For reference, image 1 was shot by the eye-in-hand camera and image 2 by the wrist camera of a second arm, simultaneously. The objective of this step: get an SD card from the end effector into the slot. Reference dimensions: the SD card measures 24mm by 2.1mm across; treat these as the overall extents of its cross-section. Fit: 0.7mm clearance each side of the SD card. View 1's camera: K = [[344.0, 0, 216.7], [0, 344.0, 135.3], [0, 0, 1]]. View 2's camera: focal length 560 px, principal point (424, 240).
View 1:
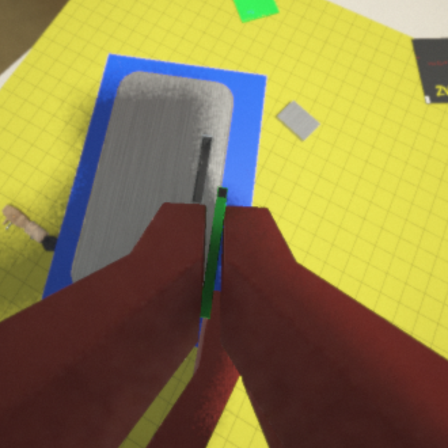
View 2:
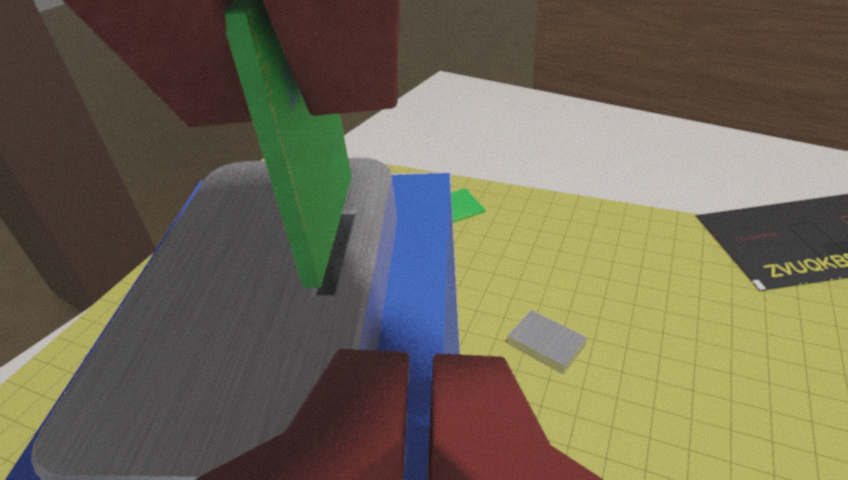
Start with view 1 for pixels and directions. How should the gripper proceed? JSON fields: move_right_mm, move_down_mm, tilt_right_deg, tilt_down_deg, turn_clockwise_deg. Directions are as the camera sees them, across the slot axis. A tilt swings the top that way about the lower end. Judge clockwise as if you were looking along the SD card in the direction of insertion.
{"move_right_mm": -4.7, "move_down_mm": -27.9, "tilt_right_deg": 0, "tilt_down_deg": 0, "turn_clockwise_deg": 0}

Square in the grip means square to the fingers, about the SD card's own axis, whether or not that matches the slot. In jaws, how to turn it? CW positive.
-6°

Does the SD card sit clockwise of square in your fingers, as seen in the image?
Yes
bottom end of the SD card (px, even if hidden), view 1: (214, 247)
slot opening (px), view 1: (202, 168)
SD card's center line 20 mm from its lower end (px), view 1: (214, 248)
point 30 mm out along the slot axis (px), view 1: (198, 147)
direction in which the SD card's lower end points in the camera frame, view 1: [0.00, 0.30, 0.95]
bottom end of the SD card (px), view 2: (330, 227)
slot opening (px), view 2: (336, 248)
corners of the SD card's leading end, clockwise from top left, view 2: (338, 178), (352, 177), (320, 289), (303, 289)
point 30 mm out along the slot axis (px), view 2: (305, 113)
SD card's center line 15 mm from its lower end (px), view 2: (307, 127)
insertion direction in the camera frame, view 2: [0.08, 0.77, 0.63]
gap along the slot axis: 26.4 mm
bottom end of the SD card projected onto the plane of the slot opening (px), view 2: (359, 353)
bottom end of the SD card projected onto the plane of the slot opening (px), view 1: (214, 246)
